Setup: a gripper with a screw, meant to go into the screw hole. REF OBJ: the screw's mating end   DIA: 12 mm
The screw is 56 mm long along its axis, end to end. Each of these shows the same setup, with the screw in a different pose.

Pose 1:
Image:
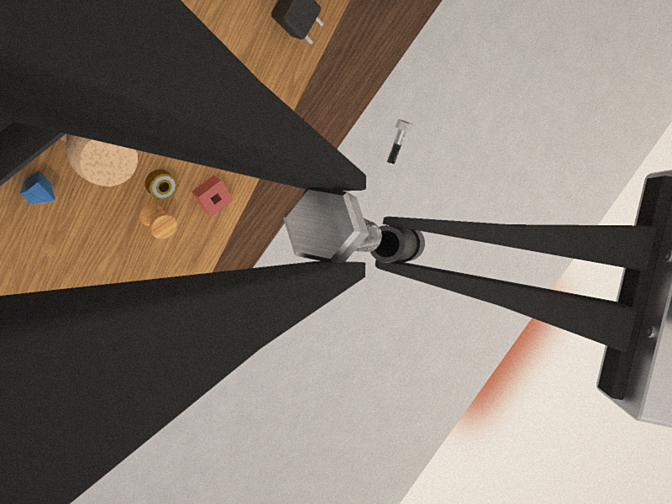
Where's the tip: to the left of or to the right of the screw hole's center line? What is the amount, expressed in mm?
2.7 mm right

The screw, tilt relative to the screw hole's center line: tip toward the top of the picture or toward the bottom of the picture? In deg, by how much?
3° down

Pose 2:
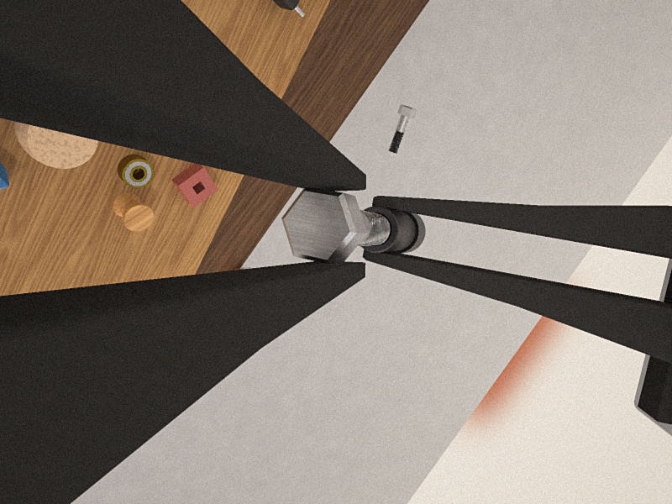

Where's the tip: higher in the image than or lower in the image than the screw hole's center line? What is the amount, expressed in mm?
0.0 mm

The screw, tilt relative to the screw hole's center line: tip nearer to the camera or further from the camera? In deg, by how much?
0°

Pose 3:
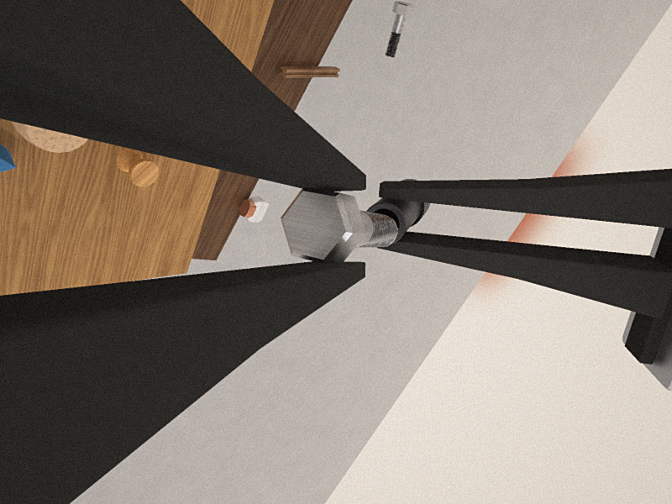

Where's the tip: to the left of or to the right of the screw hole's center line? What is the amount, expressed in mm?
2.8 mm right

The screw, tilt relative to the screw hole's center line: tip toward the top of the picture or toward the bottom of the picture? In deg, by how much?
16° down

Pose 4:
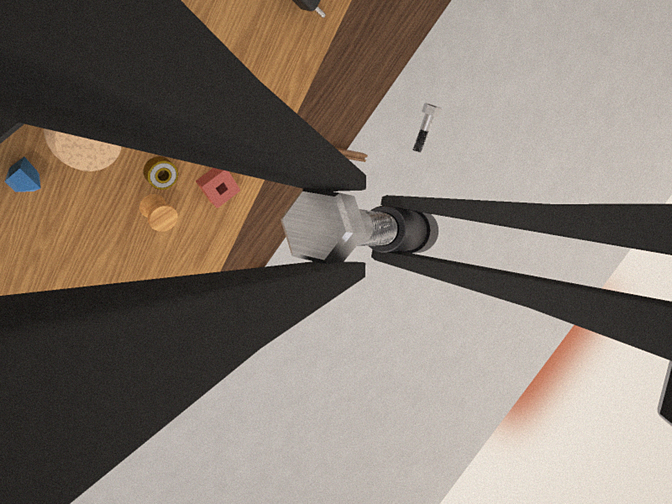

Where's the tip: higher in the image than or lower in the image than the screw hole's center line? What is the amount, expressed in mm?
0.0 mm

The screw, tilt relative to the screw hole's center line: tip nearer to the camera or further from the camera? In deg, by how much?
0°

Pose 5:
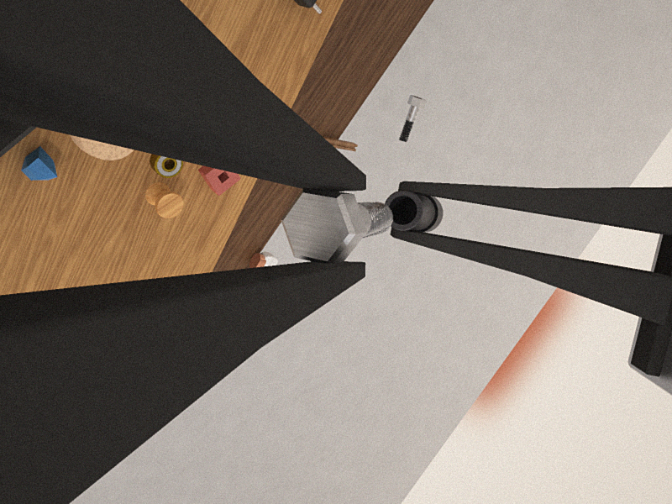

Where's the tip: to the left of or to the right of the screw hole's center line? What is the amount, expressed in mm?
2.4 mm left

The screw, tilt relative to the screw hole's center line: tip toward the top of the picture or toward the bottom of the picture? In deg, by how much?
3° up

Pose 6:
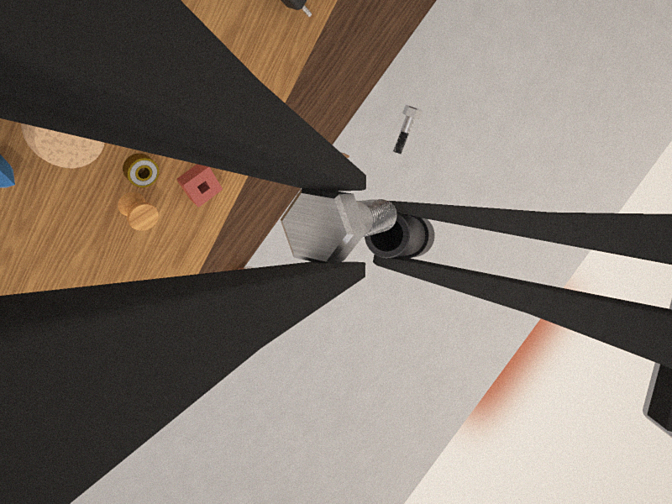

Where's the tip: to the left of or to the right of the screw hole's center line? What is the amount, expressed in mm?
1.5 mm left

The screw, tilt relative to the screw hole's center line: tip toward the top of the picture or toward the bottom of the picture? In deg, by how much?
6° up

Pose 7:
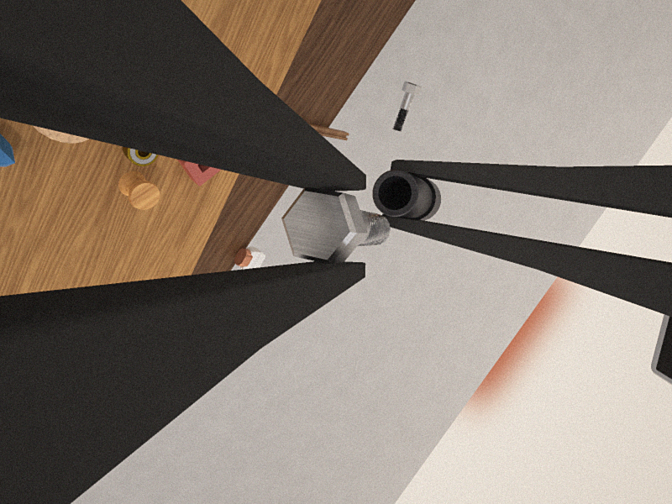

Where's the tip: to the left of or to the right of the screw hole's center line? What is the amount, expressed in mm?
6.9 mm left

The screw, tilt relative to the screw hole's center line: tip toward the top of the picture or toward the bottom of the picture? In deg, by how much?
2° down

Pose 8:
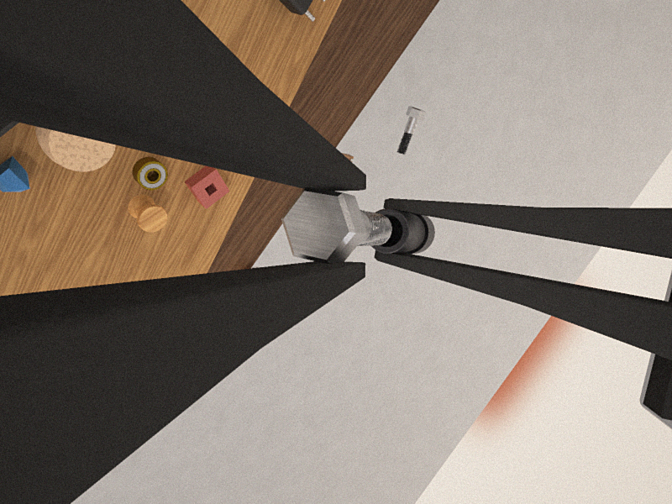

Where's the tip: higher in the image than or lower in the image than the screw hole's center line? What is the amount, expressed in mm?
0.4 mm higher

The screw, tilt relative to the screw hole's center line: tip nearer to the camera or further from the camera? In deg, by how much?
0°
